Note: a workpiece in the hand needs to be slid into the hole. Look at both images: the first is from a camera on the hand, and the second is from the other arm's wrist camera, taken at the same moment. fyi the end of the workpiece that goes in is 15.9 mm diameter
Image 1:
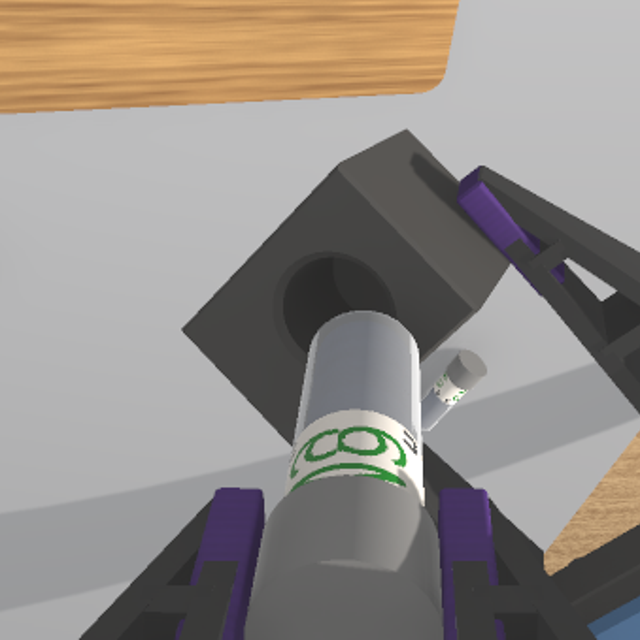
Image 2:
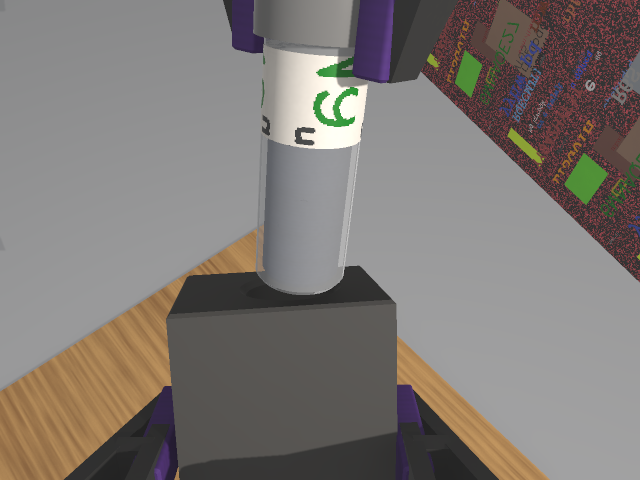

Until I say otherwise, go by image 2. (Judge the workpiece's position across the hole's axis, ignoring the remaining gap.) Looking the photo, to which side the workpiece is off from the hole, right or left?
Right
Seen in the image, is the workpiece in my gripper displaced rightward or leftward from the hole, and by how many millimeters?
Rightward, 1.8 mm
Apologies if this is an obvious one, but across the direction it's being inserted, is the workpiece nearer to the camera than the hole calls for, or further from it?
nearer
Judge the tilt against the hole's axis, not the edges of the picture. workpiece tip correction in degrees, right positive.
6
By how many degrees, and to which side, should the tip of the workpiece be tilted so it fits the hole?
6° to the right
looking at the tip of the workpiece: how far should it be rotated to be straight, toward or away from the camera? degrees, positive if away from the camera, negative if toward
-18°
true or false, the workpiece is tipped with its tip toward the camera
false
